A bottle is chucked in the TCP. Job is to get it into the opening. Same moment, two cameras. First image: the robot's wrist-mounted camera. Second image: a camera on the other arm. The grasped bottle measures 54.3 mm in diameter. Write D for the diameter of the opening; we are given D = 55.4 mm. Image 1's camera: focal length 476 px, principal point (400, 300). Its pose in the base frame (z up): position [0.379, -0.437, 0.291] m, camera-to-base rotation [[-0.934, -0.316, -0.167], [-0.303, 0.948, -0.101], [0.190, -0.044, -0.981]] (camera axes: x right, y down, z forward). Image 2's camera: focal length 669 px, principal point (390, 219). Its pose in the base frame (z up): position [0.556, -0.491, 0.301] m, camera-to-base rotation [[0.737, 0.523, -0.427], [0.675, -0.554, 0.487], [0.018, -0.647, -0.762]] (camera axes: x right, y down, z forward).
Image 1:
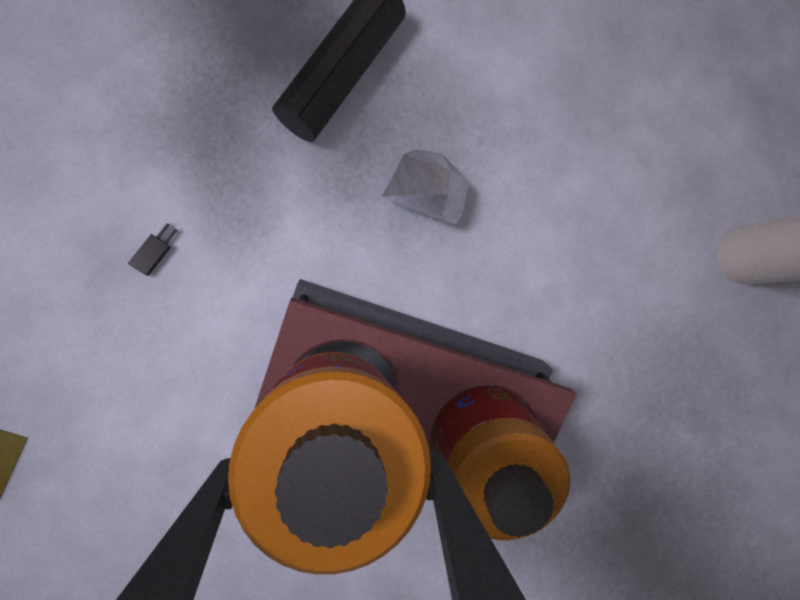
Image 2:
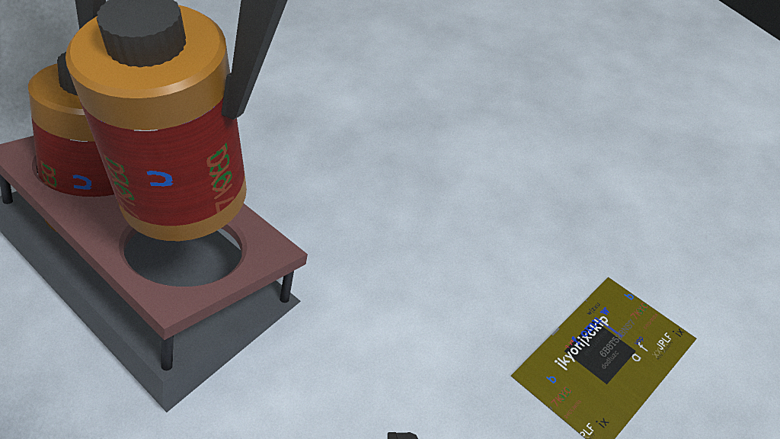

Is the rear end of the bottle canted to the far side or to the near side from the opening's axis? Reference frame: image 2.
Near side

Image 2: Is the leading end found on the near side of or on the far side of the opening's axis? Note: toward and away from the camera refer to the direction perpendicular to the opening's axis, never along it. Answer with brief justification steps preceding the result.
Image 2: leading end at (184, 195), opening at (184, 243)
Image 1: leading end at (332, 414), opening at (343, 394)
Let g be the gap along the axis, d the offset away from image 2's camera, and s the offset to the right in image 2
s ≈ -0.8 mm
In image 2 it looks 21.5 mm out along the axis: 0.76 g + 0.65 d = 21.5
In image 1 it looks -4.1 mm across the axis (right is positive): 0.6 d - 0.8 s = -4.1
Solving: g = 35.0 mm, d = -7.9 mm
=> Near side

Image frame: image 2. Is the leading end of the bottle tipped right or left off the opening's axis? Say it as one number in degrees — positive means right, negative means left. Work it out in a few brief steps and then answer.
Leading end at (184, 195)
50 mm back along its center line: (163, 109)
If it were straight, that would be at (188, 95)
The difference has a component of 24.6 px left
At about 2.68 px/mm, that's 24.6 / 2.68 = 9.2 mm
Its rear end leans asin(9.2 / 50) = 11° that way, so its leading end points right
=> +11
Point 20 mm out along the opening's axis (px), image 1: (342, 412)
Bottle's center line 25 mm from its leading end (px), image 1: (332, 427)
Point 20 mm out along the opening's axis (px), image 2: (186, 211)
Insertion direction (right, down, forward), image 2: [-0.21, 0.78, 0.59]
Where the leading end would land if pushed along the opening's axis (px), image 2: (182, 254)
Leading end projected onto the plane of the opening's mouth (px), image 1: (335, 382)

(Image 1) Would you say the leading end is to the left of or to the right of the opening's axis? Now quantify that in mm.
Left, 4.2 mm

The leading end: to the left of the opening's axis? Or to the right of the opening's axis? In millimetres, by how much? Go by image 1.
Left, 4.2 mm

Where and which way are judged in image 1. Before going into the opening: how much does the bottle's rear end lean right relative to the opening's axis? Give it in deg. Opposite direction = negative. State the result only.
+1
